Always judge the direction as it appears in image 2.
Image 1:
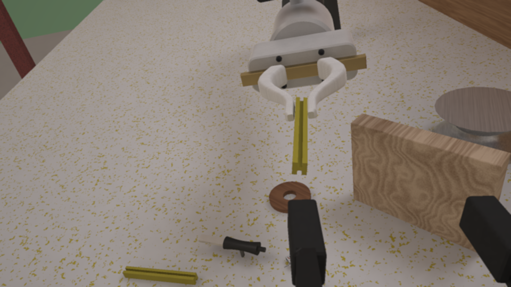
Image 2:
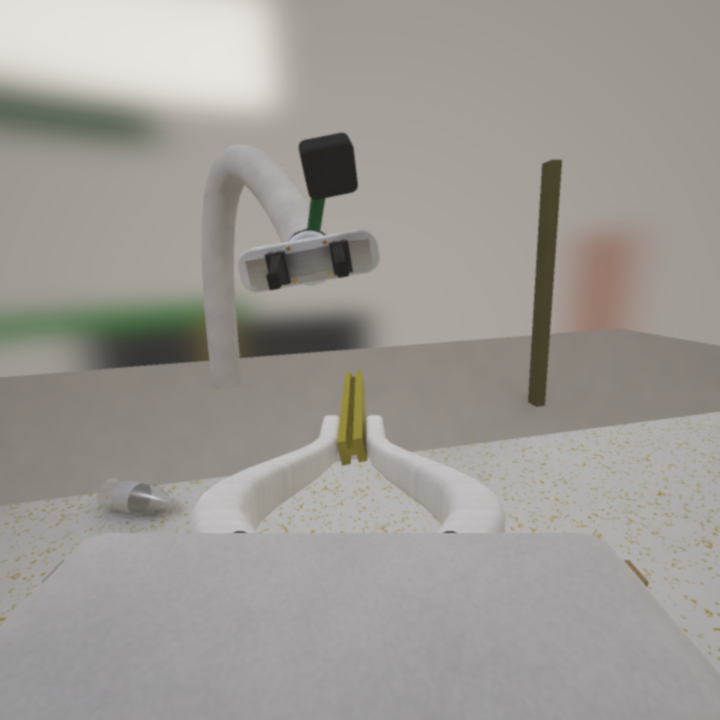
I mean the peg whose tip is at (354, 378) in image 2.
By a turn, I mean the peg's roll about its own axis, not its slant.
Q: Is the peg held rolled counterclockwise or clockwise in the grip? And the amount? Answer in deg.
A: 12° counterclockwise

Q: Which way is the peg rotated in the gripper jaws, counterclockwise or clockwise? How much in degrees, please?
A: 12° counterclockwise
